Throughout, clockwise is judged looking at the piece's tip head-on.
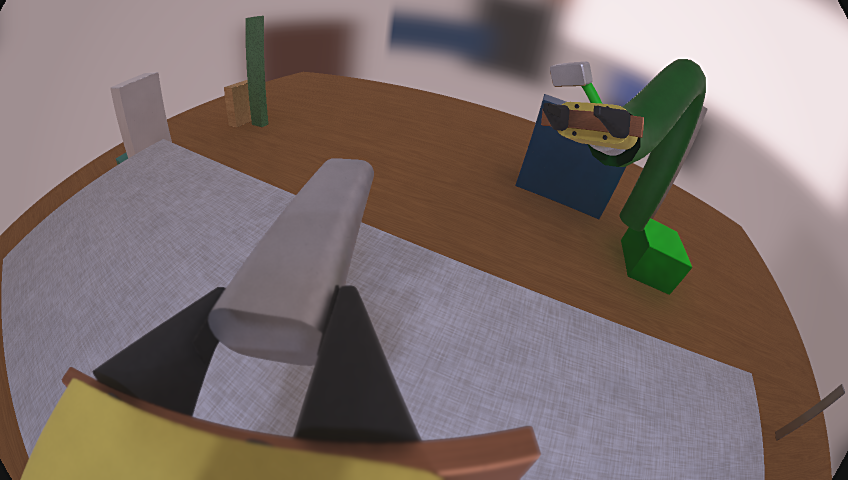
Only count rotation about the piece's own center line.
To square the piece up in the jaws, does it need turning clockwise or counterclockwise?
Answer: clockwise
